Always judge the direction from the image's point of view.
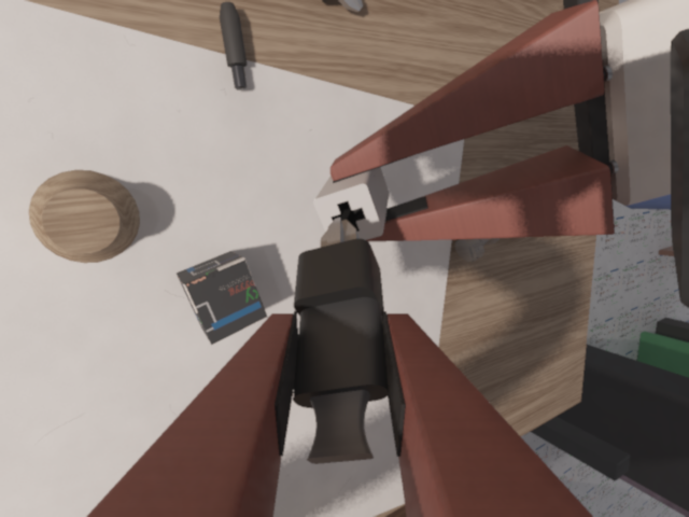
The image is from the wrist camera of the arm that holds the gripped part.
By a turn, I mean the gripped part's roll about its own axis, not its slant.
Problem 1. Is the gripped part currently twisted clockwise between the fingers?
No
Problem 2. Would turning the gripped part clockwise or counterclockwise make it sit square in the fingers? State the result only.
Clockwise
